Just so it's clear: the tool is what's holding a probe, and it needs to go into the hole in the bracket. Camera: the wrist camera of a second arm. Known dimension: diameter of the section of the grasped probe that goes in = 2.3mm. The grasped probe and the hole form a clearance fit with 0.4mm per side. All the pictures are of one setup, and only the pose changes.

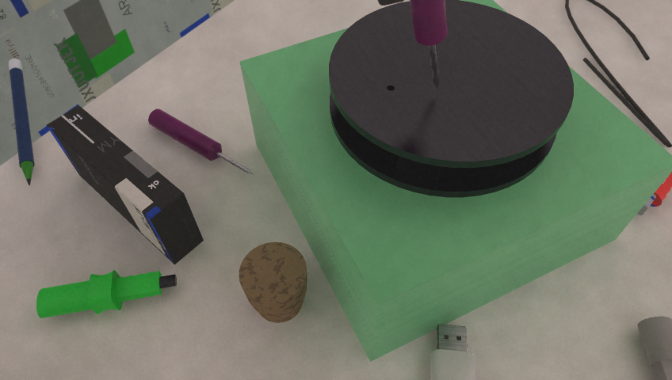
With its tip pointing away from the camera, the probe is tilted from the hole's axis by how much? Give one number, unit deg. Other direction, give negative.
+8
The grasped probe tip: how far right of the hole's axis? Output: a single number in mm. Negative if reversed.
+18

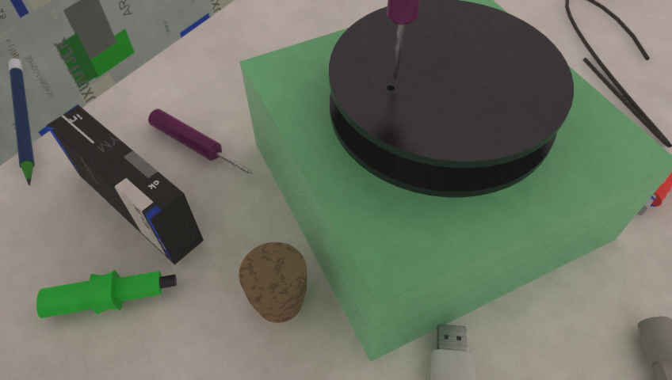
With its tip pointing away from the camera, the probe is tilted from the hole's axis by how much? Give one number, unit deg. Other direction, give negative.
-6
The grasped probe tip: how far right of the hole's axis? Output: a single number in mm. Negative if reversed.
+1
